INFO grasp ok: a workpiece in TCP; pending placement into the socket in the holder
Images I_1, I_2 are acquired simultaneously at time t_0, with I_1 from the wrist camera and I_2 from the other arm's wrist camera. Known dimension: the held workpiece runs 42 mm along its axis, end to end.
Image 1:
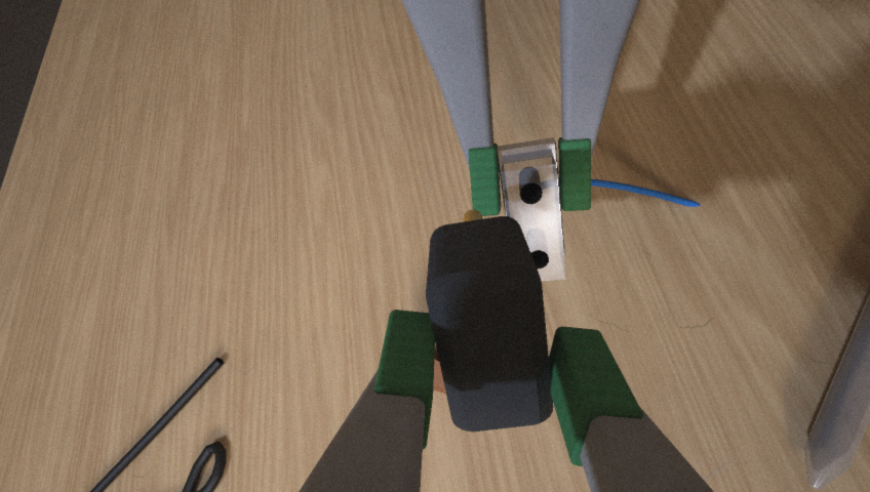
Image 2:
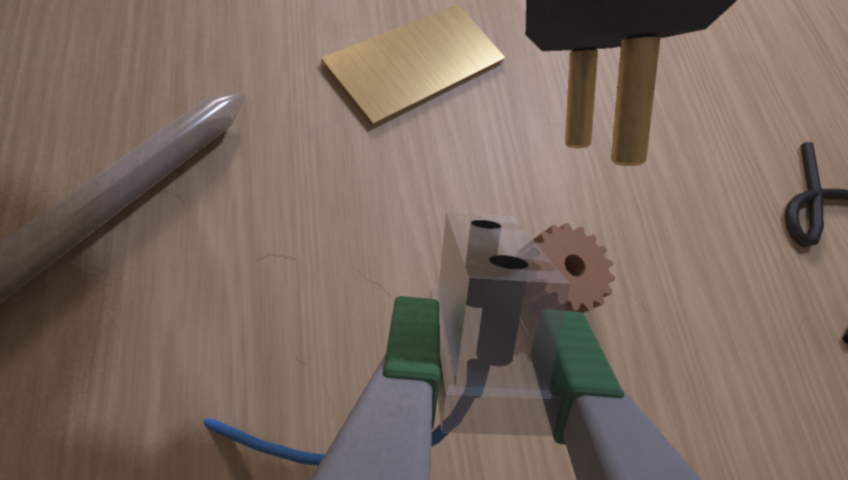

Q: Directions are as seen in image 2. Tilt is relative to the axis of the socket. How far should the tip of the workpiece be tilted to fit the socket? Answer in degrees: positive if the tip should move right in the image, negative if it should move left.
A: -7°
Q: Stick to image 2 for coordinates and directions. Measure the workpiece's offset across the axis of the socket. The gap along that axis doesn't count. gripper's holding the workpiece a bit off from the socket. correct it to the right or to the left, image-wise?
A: to the left
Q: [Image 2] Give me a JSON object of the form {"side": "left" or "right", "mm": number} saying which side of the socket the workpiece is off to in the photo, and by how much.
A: {"side": "right", "mm": 13.5}
